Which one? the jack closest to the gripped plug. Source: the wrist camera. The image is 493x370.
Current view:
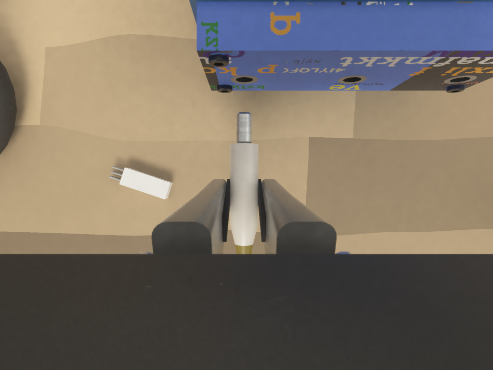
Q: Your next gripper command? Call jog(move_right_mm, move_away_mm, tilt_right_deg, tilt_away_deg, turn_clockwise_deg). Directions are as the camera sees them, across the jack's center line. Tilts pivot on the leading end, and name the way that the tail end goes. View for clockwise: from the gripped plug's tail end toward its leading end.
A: jog(0.0, 0.0, 0, 0, 0)
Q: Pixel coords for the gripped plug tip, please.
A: (244, 112)
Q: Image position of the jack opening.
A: (244, 79)
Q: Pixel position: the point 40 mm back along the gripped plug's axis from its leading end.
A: (244, 227)
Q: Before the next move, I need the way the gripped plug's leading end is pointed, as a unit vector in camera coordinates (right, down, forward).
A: [0.00, -1.00, -0.02]
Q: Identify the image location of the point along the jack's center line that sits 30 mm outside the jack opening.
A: (244, 166)
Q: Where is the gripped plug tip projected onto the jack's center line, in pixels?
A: (244, 112)
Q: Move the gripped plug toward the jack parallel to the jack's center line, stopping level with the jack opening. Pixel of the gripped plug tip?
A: (244, 79)
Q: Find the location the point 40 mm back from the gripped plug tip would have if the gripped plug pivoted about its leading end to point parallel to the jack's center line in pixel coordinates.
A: (244, 227)
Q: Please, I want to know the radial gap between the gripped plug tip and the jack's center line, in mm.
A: 0.0 mm
